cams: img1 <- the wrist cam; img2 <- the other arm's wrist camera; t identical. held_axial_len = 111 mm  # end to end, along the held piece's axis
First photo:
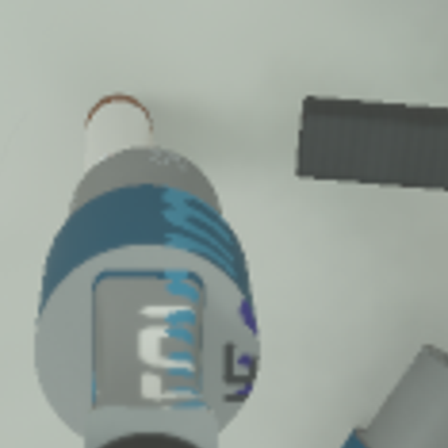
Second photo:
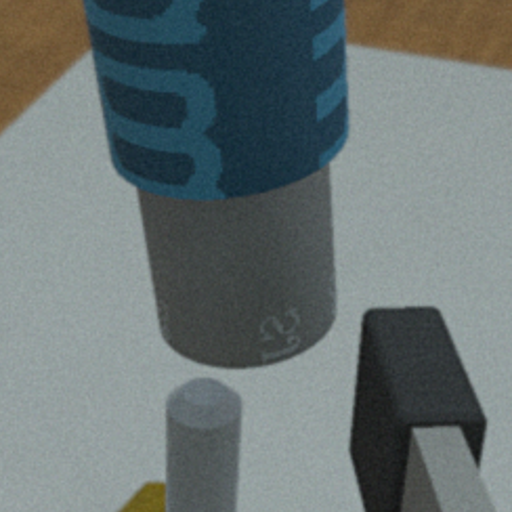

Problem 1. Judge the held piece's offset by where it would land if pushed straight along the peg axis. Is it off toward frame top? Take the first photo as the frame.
Yes
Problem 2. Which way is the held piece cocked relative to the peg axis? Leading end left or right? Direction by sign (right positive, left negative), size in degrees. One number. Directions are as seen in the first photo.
1
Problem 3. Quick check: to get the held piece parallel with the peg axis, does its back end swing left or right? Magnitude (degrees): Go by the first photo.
1° right
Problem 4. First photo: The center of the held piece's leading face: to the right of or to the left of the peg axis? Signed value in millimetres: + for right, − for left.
2
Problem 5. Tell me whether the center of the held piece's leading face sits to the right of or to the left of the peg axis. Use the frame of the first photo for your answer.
Right
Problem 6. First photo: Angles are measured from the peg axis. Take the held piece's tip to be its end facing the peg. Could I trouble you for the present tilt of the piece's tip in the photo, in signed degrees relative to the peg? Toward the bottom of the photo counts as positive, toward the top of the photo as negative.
-7°
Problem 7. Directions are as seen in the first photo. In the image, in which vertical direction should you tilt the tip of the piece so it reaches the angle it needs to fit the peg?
Down
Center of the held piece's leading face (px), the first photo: (145, 224)
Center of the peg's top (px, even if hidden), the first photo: (126, 238)
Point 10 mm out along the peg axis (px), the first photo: (127, 253)
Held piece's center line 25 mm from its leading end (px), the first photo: (146, 294)
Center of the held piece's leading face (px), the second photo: (247, 315)
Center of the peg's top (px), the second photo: (204, 391)
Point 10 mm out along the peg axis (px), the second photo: (206, 325)
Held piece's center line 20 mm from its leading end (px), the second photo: (230, 160)
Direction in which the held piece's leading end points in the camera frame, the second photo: [0.15, 0.75, 0.65]
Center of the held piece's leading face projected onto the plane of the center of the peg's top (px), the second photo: (242, 401)
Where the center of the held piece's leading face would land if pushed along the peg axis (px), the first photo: (142, 205)
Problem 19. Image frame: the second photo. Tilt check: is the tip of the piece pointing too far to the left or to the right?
right
